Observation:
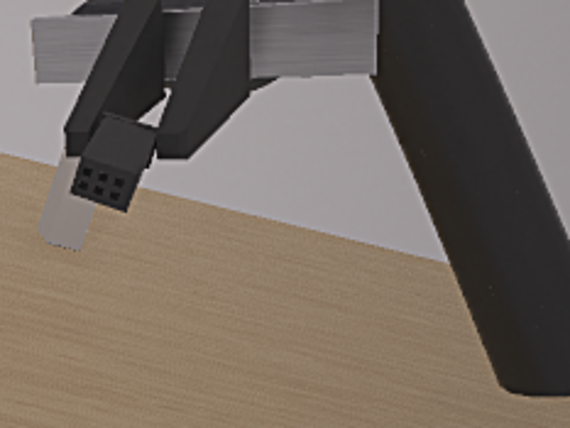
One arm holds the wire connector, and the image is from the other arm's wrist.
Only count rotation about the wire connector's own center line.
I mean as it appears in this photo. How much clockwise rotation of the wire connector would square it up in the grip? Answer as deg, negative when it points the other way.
-20

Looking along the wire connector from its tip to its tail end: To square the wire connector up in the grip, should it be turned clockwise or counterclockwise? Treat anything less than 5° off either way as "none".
Counterclockwise
